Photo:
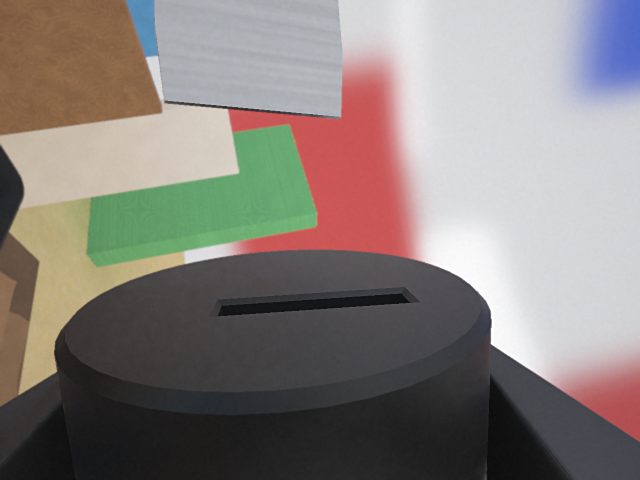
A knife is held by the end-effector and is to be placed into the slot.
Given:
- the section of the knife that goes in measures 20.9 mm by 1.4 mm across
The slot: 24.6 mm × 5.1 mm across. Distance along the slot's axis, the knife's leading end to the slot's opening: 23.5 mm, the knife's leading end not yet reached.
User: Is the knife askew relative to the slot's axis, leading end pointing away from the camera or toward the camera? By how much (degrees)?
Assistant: Toward, 17.4 degrees
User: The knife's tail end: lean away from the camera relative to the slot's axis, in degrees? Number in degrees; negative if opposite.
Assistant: 17.4
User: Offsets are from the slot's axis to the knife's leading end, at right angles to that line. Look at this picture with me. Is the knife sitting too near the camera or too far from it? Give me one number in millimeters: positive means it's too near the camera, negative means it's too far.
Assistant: +4.1 mm
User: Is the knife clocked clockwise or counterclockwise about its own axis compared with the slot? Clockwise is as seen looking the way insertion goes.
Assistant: Counterclockwise
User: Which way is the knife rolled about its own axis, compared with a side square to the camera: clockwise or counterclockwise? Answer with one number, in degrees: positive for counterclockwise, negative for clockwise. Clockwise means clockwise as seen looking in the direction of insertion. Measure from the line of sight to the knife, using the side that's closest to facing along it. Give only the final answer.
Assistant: 14.8
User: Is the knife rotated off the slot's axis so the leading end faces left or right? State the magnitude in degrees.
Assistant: Right, 0.4 degrees
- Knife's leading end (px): (258,110)
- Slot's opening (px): (314,300)
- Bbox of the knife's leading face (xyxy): [165, 100, 339, 119]
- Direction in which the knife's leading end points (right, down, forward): [0.07, 0.99, -0.12]
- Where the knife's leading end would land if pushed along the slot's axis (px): (272,315)
